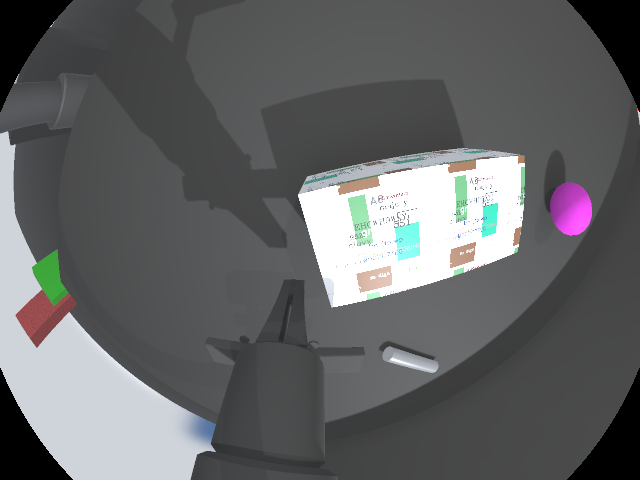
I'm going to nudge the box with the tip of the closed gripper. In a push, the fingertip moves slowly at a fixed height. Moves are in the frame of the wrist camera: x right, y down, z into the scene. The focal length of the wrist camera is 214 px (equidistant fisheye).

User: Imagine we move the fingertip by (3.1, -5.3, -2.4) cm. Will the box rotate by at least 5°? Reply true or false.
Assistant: true

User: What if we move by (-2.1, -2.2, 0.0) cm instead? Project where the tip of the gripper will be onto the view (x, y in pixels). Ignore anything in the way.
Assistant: (268, 258)

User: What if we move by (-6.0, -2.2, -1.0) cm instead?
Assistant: (218, 257)

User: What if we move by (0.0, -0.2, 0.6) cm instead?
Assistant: (295, 282)

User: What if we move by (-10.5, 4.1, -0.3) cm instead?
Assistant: (185, 322)

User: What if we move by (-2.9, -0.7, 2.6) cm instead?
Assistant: (266, 271)
